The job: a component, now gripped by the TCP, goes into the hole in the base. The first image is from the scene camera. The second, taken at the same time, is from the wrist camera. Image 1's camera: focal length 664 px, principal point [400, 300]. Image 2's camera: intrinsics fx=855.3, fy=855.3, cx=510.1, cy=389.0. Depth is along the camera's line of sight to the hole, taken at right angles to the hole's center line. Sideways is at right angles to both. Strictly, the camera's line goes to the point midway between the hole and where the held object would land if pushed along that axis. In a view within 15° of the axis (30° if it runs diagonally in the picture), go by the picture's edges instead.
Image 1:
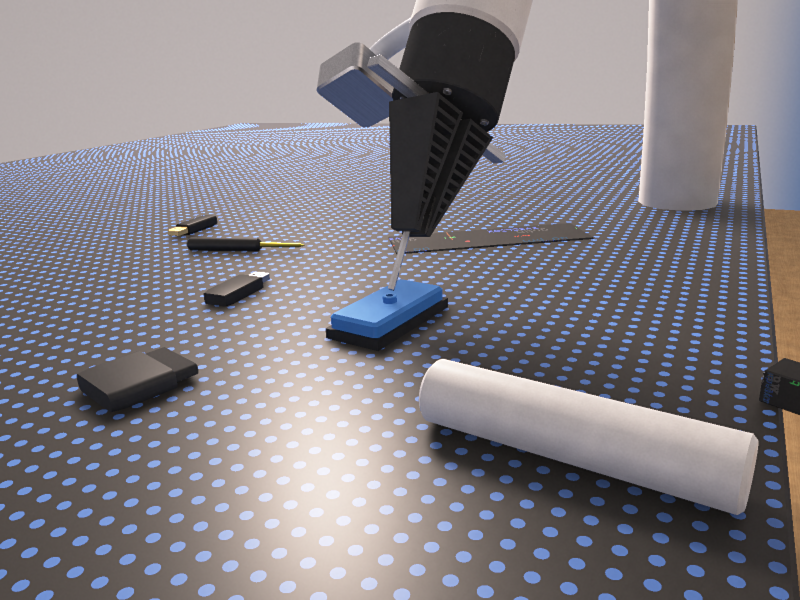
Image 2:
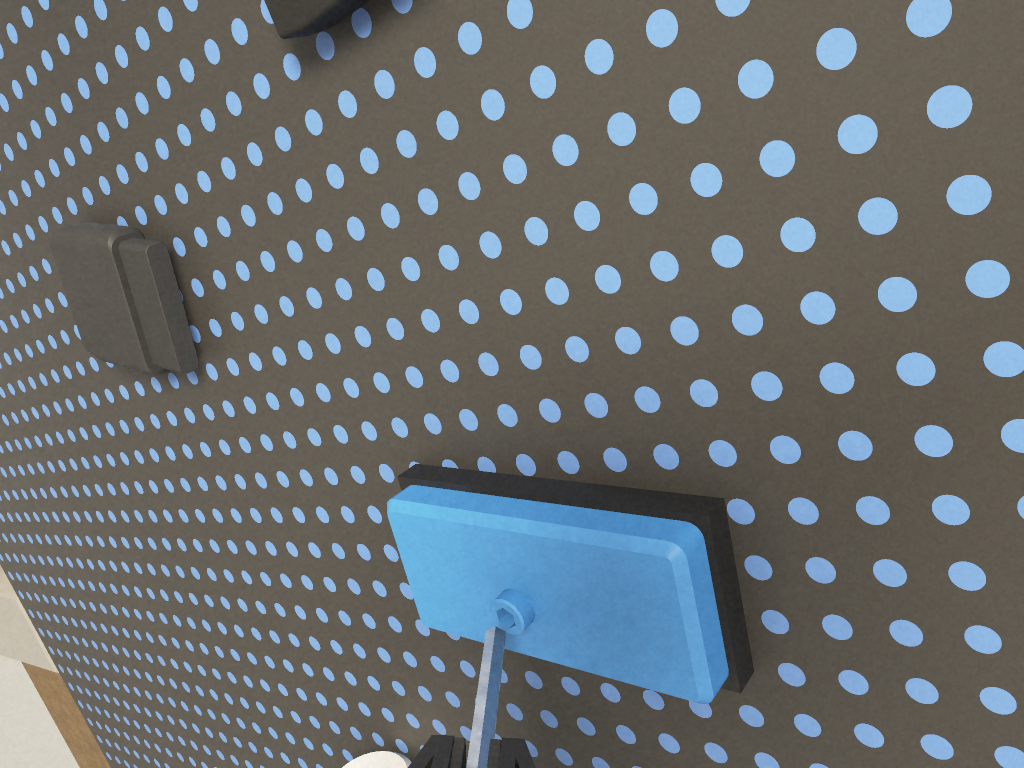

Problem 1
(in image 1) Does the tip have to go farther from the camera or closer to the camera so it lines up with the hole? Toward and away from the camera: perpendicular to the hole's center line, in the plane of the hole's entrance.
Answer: farther
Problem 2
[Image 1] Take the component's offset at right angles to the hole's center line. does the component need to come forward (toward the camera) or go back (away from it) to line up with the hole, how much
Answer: back, 0.8 mm
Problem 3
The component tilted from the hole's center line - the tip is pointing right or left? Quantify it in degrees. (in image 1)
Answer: left, 18.1°
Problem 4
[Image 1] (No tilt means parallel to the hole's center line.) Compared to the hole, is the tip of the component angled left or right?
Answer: Left.
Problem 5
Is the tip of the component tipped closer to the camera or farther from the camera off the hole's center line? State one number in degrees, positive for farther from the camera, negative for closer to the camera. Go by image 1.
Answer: -29.5
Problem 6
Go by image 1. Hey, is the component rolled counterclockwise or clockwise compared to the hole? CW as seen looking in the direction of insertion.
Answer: clockwise
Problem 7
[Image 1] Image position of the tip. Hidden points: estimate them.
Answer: [391, 289]
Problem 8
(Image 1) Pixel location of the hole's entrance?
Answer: [389, 295]
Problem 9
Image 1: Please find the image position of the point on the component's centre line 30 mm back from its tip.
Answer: [405, 238]
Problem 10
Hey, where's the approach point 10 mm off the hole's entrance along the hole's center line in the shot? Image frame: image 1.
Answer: [388, 277]
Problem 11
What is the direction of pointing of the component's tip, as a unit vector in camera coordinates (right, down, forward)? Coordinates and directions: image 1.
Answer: [-0.26, 0.95, -0.16]
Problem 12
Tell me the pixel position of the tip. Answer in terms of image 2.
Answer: [495, 634]
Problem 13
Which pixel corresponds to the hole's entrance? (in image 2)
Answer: [505, 618]
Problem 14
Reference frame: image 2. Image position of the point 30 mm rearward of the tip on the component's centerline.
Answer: [480, 755]
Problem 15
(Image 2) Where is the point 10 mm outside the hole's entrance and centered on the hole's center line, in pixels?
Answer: [471, 651]
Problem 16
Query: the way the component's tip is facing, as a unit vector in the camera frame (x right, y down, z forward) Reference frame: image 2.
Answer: [0.06, -0.32, 0.95]
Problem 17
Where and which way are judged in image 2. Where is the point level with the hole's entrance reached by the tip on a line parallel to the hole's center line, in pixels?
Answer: [506, 623]
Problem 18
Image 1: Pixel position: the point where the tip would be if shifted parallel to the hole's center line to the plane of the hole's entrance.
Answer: [391, 295]
